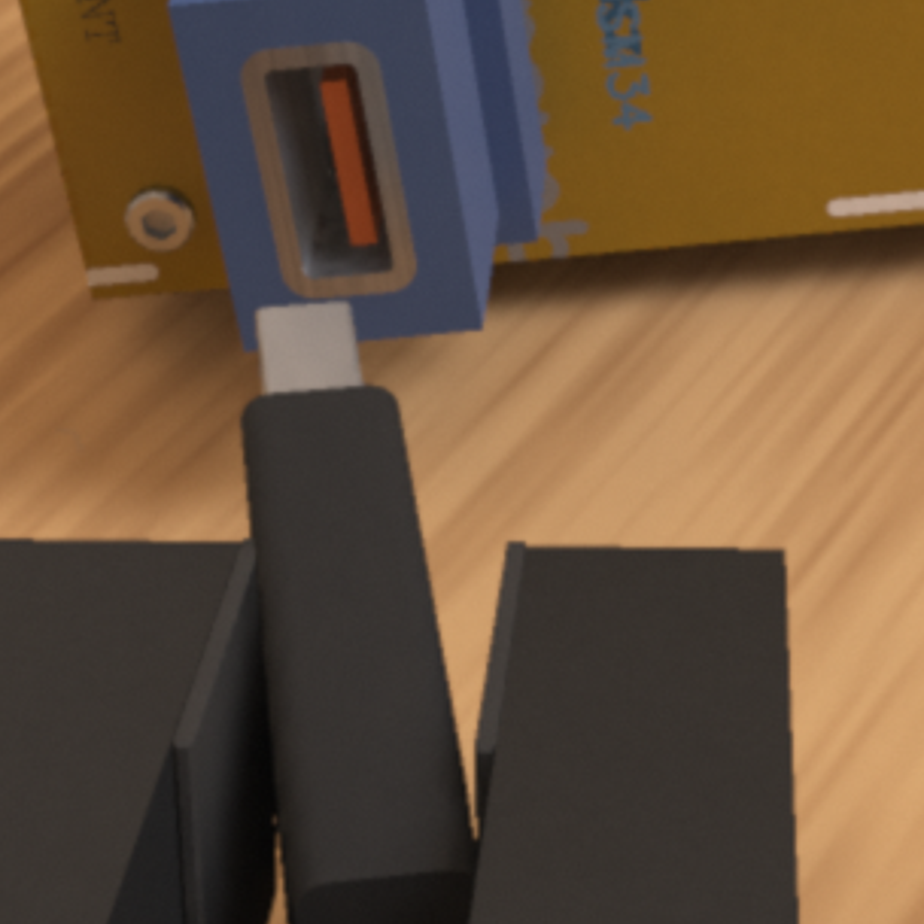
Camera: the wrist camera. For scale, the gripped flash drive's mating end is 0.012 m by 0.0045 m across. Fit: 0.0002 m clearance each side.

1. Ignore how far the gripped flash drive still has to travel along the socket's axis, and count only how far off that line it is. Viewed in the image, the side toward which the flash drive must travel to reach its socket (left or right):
Left
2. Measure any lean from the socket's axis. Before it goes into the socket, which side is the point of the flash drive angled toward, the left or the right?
It's angled toward the left.
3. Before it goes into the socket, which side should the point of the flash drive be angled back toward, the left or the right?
It should be angled back toward the right.
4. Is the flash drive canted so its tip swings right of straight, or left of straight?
Left
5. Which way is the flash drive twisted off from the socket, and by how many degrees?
Clockwise, 7°
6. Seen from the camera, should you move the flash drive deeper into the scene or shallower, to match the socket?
Shallower
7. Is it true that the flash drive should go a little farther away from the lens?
No
